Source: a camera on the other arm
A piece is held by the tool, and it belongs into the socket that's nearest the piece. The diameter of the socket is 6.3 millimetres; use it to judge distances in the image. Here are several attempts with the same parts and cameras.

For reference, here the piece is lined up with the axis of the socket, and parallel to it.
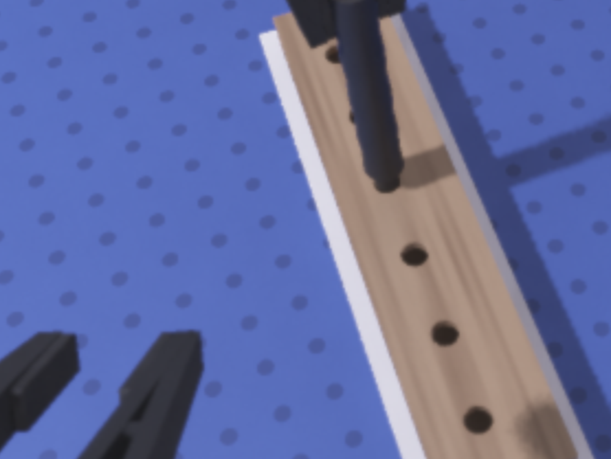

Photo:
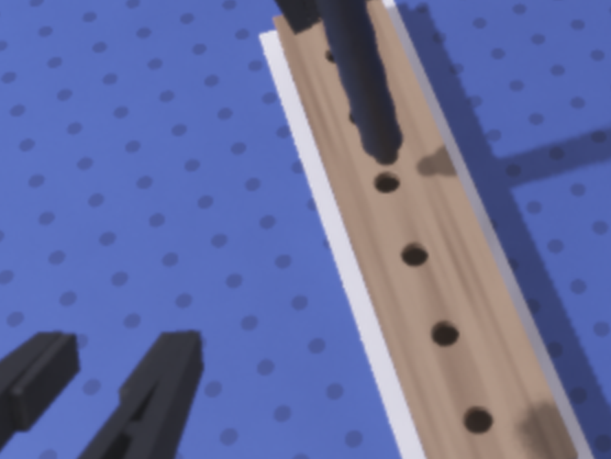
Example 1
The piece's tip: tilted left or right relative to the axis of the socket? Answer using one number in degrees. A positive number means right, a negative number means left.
3.1
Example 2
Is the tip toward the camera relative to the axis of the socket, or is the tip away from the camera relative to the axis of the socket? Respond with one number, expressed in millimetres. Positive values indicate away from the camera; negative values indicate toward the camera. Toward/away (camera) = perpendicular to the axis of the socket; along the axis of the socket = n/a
0.4
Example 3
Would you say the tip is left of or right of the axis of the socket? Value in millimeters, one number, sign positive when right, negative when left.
1.1
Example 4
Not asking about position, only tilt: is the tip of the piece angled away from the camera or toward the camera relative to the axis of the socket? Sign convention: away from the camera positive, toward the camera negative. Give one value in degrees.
4.6
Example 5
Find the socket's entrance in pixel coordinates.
(387, 181)
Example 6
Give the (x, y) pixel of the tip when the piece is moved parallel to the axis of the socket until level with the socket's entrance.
(391, 179)
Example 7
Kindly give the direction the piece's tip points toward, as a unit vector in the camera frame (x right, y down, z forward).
[0.03, 0.51, 0.86]

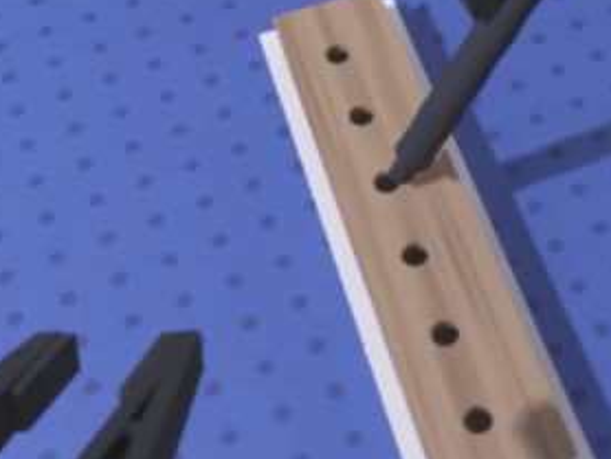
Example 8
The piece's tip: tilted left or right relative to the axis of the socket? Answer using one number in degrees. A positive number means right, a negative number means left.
-31.8
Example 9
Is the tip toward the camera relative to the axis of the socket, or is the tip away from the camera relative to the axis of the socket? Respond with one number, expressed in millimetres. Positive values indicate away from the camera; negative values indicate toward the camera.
-1.1
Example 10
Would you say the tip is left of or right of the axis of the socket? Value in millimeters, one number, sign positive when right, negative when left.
3.3
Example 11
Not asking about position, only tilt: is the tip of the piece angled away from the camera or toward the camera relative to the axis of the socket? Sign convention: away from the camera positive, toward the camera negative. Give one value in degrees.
-7.5
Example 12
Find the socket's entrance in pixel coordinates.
(387, 181)
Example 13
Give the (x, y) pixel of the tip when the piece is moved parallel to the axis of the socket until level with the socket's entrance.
(400, 182)
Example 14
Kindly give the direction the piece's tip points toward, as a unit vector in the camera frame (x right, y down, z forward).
[-0.49, 0.67, 0.55]

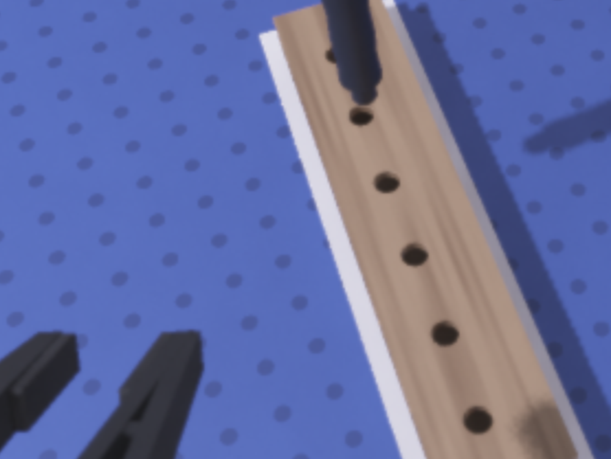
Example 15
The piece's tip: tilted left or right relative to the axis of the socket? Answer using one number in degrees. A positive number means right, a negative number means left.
0.0
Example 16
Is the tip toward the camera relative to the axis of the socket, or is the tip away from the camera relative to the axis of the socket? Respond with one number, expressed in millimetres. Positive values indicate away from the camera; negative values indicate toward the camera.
4.4
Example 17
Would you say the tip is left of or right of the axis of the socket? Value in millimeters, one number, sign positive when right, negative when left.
-1.3
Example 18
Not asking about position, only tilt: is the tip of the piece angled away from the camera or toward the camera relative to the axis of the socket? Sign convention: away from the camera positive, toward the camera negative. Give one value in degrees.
0.0
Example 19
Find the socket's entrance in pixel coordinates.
(387, 181)
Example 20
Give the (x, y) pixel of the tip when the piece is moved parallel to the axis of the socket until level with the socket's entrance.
(379, 168)
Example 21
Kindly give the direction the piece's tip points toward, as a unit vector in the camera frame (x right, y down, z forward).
[-0.01, 0.58, 0.81]

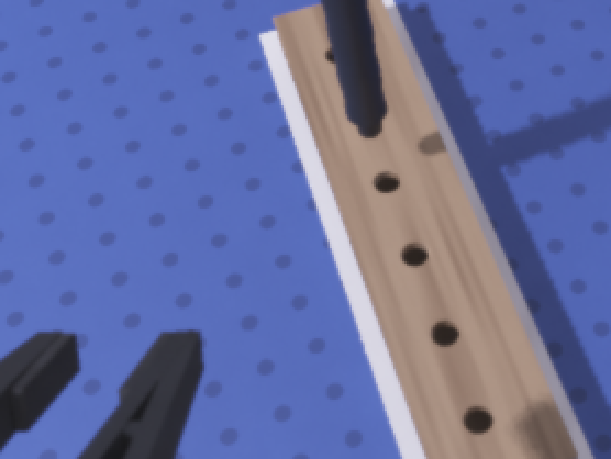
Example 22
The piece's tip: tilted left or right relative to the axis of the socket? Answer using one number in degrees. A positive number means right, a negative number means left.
0.0
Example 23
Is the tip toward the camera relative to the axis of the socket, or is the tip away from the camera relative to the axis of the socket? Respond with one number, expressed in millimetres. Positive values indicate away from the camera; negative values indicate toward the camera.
5.6
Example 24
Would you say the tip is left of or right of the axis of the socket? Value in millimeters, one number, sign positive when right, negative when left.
-1.5
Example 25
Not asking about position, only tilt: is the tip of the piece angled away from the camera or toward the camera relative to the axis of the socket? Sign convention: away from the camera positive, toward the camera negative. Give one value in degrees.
0.0
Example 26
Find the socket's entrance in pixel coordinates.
(387, 181)
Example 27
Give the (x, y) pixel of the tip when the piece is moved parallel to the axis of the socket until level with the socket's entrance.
(377, 164)
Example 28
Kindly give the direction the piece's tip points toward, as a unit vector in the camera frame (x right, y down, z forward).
[-0.01, 0.58, 0.81]

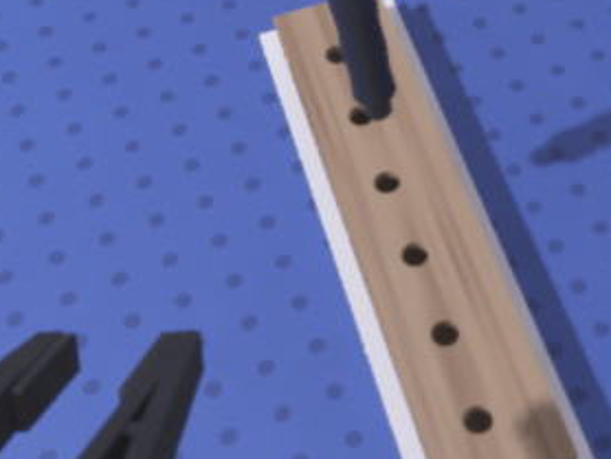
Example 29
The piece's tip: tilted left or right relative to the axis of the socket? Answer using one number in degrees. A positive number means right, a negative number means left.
1.9
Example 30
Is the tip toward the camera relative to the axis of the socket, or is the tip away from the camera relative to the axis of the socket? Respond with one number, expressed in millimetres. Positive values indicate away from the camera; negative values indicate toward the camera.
0.5
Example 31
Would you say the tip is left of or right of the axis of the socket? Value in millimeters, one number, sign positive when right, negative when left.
1.2
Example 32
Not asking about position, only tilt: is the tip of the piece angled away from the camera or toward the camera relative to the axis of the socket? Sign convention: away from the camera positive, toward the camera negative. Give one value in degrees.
-3.0
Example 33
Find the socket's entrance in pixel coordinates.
(387, 181)
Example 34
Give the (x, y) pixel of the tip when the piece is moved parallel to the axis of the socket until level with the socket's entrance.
(391, 179)
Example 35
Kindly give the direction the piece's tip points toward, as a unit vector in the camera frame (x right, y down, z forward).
[0.04, 0.62, 0.79]

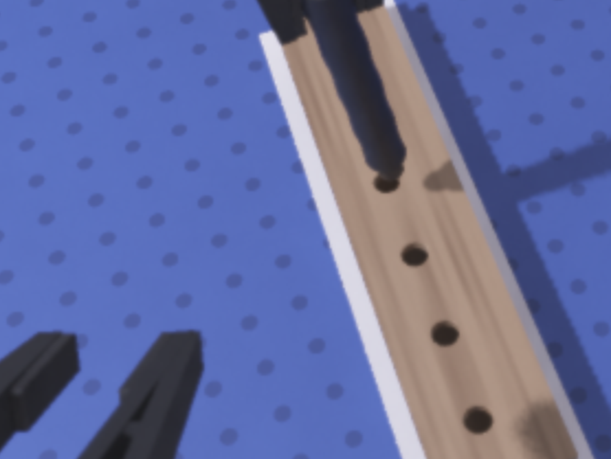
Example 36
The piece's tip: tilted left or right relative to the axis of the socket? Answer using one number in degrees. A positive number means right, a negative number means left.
5.6
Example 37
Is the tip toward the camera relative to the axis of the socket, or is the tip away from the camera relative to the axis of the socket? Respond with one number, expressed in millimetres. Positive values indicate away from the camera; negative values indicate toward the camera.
-4.5
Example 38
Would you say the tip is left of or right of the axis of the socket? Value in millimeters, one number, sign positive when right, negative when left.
1.6
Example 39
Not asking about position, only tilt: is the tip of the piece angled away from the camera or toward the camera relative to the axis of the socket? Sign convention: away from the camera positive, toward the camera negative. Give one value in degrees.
2.4
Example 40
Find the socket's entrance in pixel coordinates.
(387, 181)
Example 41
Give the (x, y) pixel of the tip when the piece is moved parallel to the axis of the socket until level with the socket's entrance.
(396, 195)
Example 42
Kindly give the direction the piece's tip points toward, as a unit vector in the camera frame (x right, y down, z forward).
[0.08, 0.53, 0.85]
